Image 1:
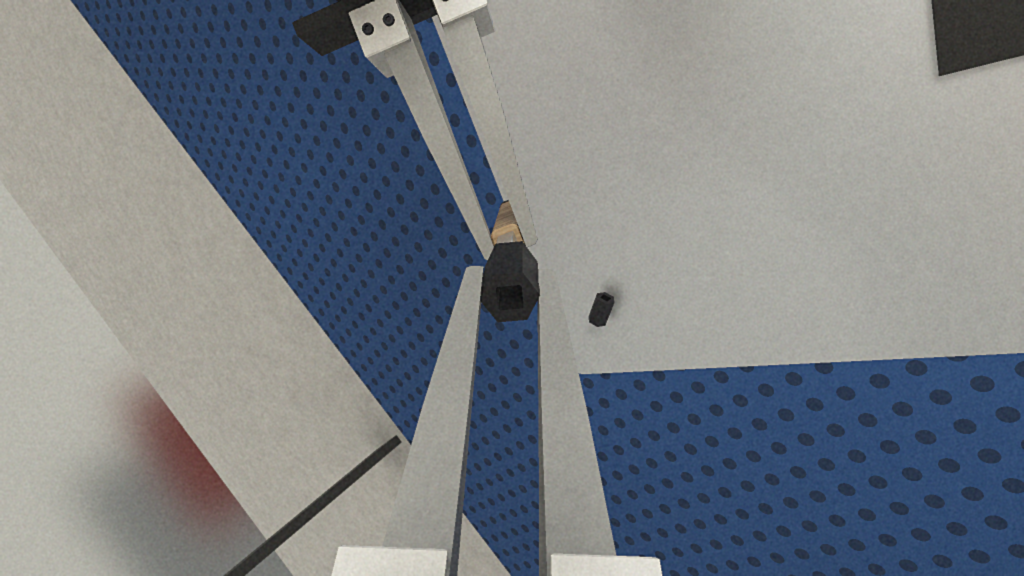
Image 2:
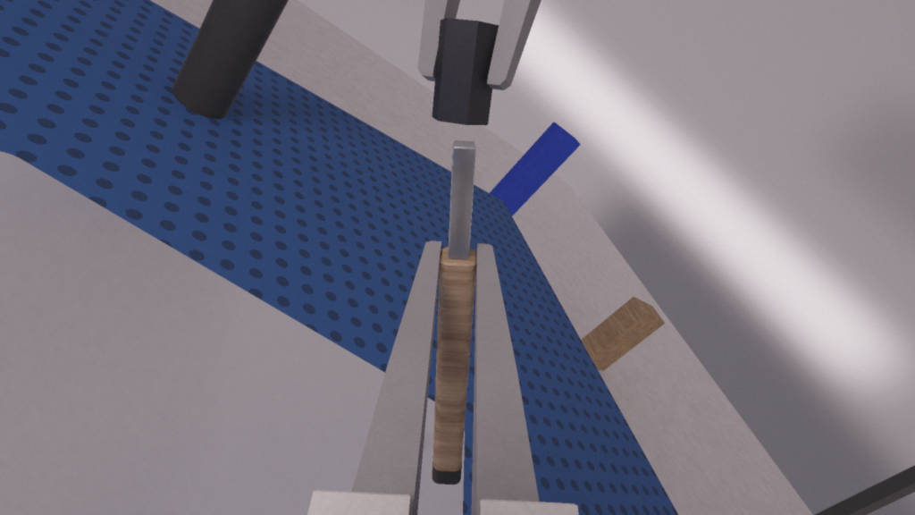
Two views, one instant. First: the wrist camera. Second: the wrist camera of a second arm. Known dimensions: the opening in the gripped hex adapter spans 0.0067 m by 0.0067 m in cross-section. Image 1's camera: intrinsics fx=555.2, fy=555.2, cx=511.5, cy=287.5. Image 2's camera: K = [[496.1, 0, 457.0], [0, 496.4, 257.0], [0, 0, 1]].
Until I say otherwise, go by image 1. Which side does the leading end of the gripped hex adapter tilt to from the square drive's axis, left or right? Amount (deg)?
0°

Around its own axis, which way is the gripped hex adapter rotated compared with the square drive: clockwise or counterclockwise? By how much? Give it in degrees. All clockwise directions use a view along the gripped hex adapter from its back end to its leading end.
Clockwise, 16°

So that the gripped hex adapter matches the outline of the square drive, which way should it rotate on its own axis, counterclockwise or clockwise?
Counterclockwise

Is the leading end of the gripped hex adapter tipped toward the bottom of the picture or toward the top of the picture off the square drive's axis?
Up

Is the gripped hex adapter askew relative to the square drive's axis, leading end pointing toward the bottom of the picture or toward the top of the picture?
Up

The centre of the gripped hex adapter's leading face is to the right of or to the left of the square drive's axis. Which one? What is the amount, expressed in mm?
Right, 1.7 mm

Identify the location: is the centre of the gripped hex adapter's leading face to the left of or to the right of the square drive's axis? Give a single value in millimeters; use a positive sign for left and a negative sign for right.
-1.7

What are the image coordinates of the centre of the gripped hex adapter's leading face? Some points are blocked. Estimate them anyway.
(511, 263)

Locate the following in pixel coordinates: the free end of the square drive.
(505, 260)

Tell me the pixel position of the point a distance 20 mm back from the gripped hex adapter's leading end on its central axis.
(510, 291)

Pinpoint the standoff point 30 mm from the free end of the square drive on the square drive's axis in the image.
(503, 284)

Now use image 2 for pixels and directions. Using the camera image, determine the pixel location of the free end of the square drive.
(464, 143)

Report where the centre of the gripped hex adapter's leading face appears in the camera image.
(459, 121)

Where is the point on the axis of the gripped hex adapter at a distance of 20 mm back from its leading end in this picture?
(468, 40)

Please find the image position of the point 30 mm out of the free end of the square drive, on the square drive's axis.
(471, 22)

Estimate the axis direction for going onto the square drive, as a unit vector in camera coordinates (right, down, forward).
[-0.05, 0.87, 0.49]

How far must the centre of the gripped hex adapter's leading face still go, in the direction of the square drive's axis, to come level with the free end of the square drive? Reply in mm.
5.9 mm

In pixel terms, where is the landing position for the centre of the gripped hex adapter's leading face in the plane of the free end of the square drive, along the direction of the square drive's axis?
(458, 143)

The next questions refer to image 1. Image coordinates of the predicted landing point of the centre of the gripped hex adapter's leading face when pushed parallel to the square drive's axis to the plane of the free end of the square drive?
(511, 259)
